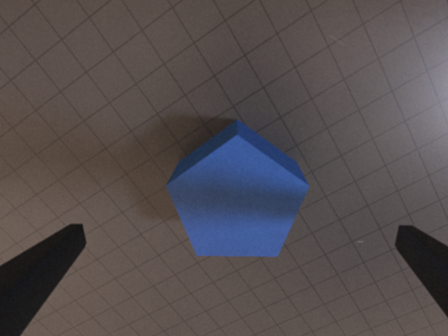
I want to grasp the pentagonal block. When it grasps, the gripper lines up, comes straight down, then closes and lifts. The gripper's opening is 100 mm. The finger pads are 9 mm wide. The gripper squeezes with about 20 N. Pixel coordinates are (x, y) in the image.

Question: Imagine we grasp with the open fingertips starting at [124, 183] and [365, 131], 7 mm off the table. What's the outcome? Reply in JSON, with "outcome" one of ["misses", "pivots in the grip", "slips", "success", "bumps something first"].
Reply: {"outcome": "success"}
